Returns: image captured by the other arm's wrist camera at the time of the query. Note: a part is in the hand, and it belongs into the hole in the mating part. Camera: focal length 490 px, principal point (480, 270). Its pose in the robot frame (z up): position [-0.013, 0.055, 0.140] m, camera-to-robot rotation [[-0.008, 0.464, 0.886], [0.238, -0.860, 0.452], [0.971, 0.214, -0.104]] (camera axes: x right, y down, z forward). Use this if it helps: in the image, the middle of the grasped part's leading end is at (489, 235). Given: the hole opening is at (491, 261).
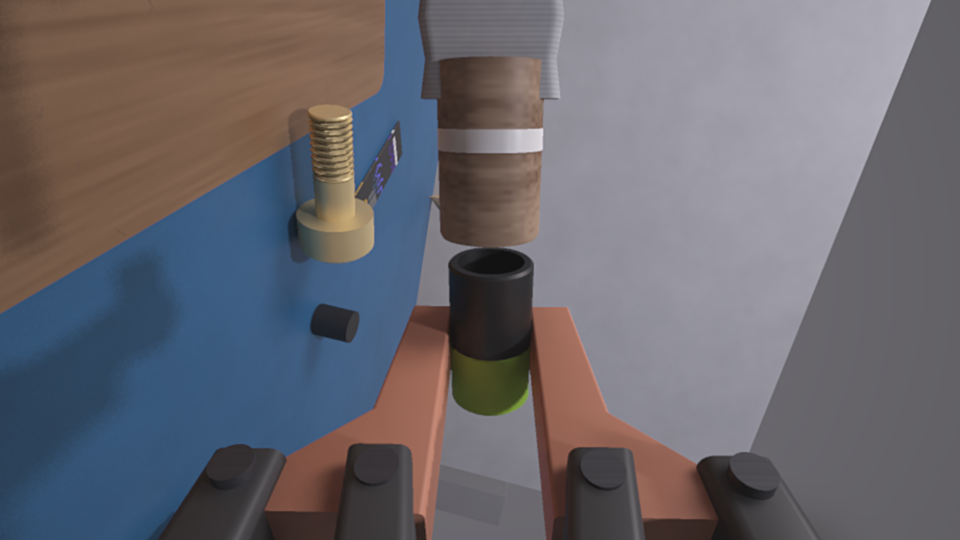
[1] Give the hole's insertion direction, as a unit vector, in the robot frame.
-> [0.78, -0.61, 0.16]

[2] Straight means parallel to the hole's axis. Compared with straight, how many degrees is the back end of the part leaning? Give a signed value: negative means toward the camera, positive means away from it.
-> +6°

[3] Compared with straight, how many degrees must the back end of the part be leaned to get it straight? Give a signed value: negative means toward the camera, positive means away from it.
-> -6°

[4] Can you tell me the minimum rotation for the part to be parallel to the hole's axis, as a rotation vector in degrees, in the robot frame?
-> [0, 1, 6]

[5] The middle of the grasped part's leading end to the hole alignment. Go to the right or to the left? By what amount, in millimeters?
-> 0.2 mm right

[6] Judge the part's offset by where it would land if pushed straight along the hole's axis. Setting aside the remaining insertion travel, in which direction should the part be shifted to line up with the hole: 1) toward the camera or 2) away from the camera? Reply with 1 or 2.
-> 2

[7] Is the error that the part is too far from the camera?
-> No
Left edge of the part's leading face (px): (442, 235)
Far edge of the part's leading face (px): (489, 225)
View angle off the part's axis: 76 degrees
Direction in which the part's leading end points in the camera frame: [0.00, 0.95, 0.30]
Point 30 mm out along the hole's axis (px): (492, 41)
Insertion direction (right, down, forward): [0.00, 0.92, 0.40]
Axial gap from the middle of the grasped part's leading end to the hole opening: 12.3 mm
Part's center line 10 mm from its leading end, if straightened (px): (490, 128)
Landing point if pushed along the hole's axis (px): (488, 344)
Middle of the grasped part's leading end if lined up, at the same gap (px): (491, 180)
